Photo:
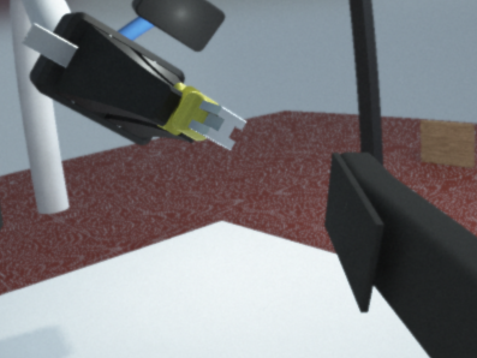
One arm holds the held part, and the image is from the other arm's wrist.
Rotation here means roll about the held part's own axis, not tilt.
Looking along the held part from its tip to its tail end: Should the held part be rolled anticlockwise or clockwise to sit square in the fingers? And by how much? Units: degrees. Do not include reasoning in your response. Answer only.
0°
